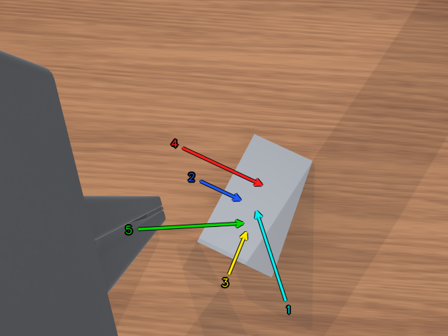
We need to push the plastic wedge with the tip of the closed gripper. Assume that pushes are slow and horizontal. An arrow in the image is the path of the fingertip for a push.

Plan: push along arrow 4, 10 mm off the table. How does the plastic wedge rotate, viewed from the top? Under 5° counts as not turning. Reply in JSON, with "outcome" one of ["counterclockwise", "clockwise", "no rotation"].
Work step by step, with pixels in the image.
The push goes from (183, 148) to (261, 184).
In the image, it goes mostly right.
The center of mass is at (255, 208).
The push's line passes above the center of mass.
Pushing right, above the center of mass, turns it clockwise.
Answer: {"outcome": "clockwise"}
